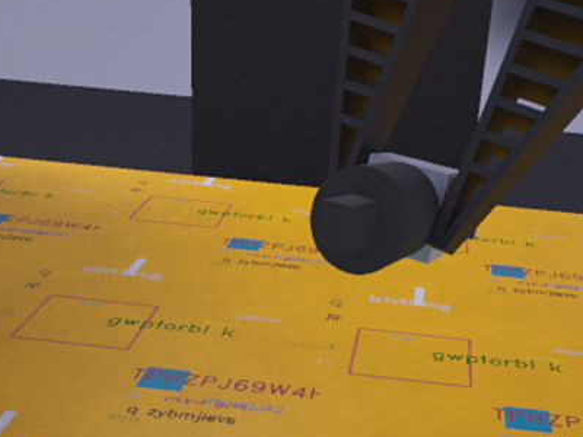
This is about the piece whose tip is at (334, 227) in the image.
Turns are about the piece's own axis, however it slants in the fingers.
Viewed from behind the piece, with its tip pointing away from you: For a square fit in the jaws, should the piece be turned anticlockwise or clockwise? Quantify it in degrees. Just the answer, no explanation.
Anticlockwise, 6°
